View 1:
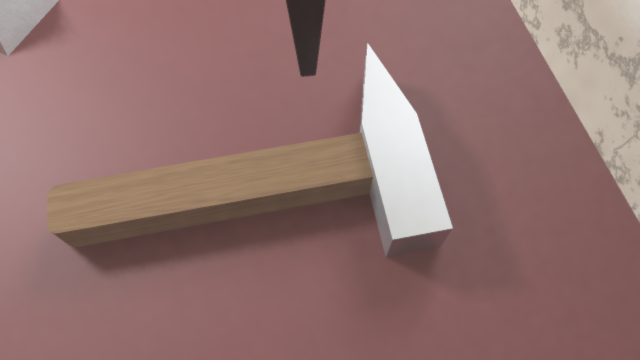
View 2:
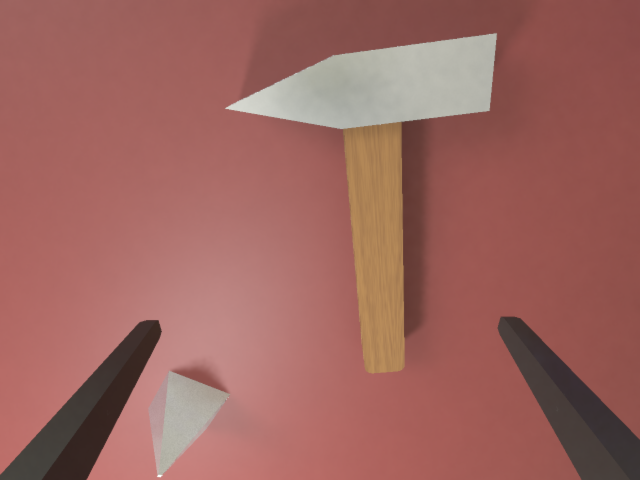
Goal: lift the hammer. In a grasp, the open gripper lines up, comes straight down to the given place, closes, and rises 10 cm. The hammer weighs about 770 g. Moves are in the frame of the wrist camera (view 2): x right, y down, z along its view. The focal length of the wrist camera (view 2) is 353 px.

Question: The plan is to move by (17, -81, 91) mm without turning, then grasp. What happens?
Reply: It's held firmly, and lifts cleanly.

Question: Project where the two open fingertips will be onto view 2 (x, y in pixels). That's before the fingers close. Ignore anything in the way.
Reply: (272, 126) and (441, 122)

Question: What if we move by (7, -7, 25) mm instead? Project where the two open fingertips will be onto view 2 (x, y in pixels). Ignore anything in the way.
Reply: (216, 286) and (481, 283)

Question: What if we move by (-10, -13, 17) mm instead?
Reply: (152, 271) and (438, 267)
